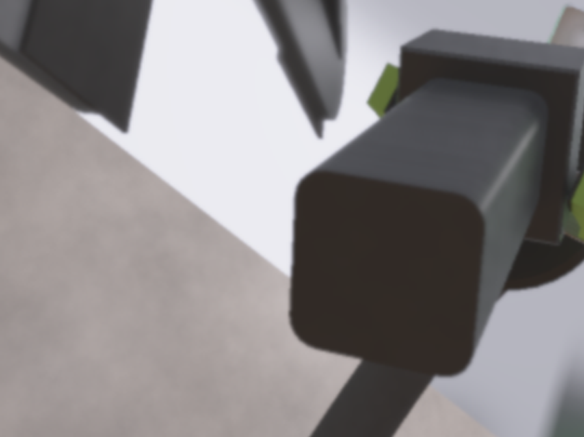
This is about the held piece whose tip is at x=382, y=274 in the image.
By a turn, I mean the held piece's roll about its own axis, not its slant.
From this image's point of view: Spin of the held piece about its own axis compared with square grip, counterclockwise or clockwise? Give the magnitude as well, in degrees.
15° counterclockwise

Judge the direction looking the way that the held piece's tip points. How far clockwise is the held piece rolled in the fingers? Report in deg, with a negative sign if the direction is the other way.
15

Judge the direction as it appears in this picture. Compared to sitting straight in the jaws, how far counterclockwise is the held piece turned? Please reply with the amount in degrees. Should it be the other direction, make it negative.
15
